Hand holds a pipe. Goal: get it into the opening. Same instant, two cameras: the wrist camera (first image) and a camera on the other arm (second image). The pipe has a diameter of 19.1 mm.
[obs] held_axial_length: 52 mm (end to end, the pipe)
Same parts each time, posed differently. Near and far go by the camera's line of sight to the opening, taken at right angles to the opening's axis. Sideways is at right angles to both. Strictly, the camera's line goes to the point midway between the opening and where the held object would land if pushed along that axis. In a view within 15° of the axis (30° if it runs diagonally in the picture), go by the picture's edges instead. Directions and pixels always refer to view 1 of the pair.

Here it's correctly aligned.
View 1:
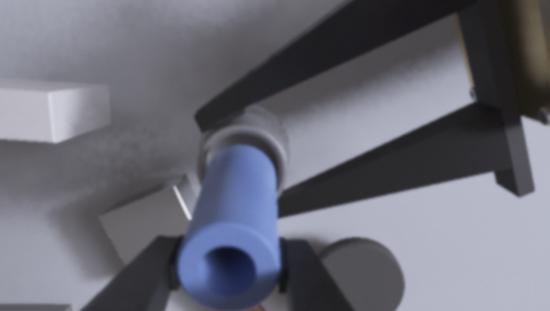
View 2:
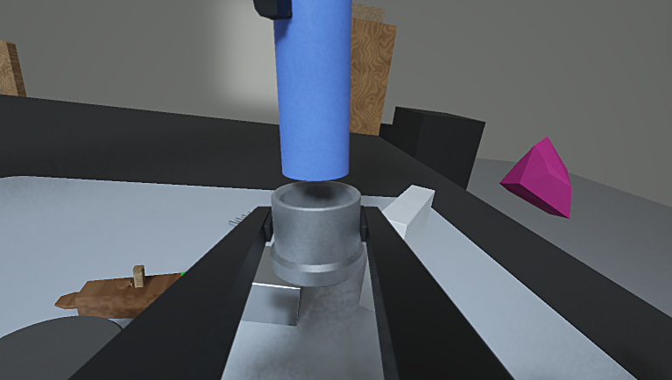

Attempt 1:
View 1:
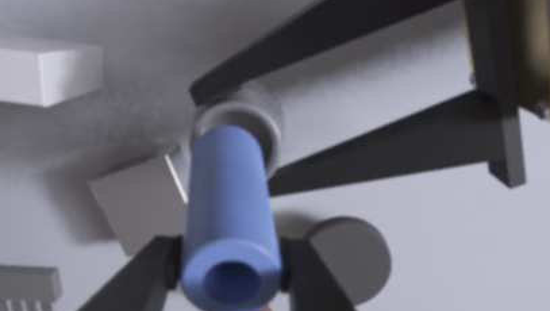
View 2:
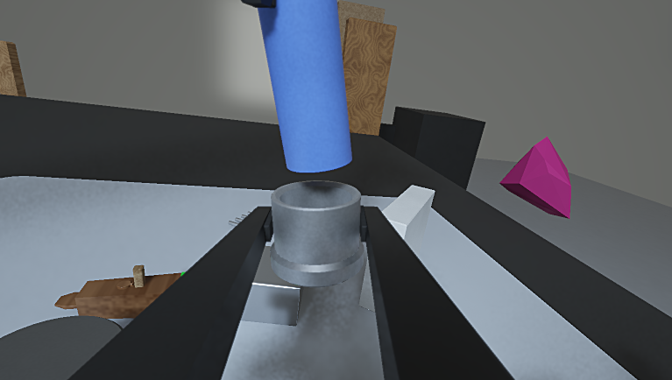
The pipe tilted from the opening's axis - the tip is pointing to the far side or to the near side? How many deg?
Near side, 4 degrees
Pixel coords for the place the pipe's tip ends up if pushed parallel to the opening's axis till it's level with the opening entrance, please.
(228, 147)
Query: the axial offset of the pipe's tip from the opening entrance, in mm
9.0 mm

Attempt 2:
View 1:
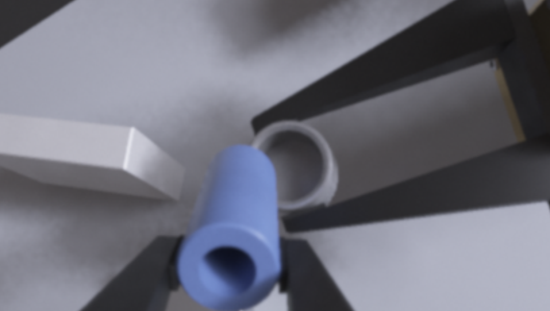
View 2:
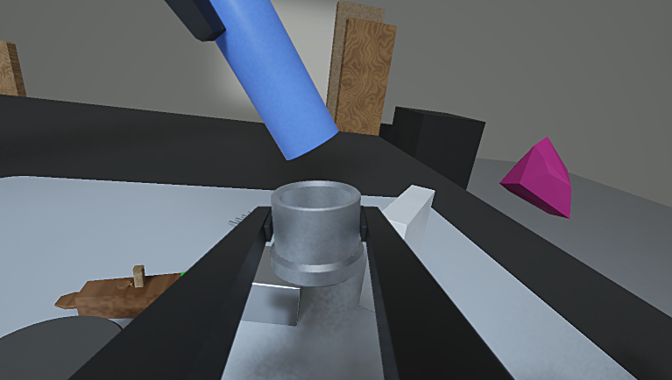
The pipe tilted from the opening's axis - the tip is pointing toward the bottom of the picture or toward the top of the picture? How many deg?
Up, 27 degrees
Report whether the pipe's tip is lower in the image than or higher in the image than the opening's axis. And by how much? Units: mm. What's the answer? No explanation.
Lower, 5.6 mm
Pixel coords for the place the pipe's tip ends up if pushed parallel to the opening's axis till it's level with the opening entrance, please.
(249, 184)
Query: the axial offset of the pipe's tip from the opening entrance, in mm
11.8 mm

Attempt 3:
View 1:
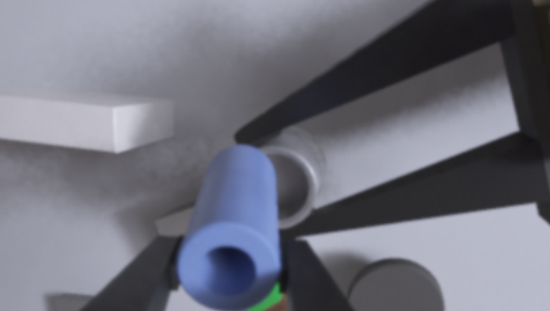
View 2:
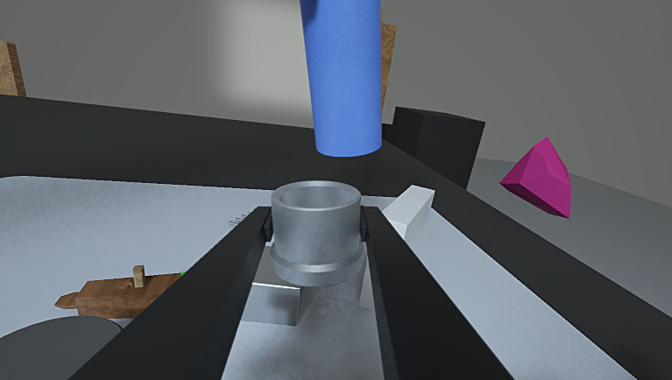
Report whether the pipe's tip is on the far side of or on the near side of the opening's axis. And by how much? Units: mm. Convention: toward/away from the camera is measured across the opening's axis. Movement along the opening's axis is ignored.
Near side, 2.9 mm
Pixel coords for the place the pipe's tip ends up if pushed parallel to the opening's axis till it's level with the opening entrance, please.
(250, 165)
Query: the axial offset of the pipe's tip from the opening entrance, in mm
13.5 mm

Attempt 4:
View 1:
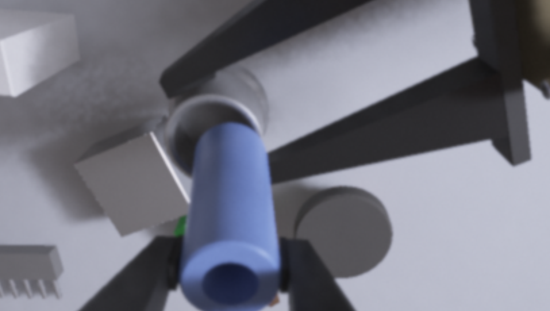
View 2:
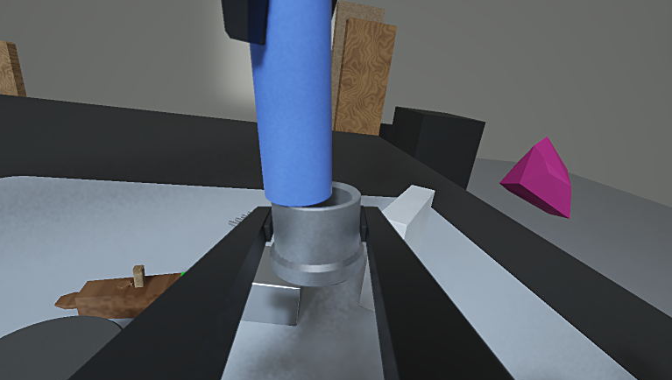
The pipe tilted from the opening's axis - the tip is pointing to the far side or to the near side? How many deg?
Far side, 2 degrees
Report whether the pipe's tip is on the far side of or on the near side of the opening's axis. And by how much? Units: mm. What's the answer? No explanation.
Far side, 2.3 mm
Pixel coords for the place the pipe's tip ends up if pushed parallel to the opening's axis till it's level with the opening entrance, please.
(231, 154)
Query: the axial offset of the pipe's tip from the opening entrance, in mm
1.2 mm
